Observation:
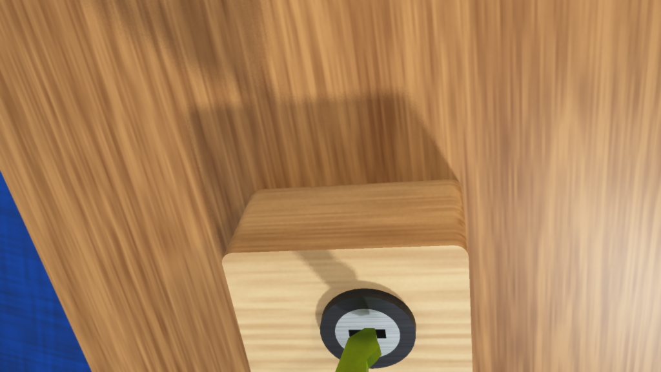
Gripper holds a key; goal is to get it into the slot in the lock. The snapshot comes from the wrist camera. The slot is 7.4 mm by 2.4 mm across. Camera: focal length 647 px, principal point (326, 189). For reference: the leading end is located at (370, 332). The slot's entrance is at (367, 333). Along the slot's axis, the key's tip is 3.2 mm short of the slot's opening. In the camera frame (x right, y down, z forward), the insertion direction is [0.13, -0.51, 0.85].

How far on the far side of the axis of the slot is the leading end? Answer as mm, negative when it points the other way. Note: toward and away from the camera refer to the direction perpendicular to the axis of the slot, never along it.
-3
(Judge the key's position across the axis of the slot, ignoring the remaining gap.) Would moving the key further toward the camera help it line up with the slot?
No
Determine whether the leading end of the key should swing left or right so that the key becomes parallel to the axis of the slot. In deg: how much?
Left, 9 degrees
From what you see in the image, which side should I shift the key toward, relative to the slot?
The left
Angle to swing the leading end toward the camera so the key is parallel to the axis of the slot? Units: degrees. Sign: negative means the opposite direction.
+1
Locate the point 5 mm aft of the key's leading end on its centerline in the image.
(364, 349)
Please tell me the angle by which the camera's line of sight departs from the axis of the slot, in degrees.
43 degrees
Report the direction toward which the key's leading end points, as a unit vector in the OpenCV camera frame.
[0.29, -0.47, 0.83]
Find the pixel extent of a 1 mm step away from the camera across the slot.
3.7
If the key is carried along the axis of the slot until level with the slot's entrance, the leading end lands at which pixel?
(371, 321)
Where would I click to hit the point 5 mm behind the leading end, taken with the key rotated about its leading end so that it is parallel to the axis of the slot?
(368, 351)
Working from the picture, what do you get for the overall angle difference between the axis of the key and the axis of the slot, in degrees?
9 degrees
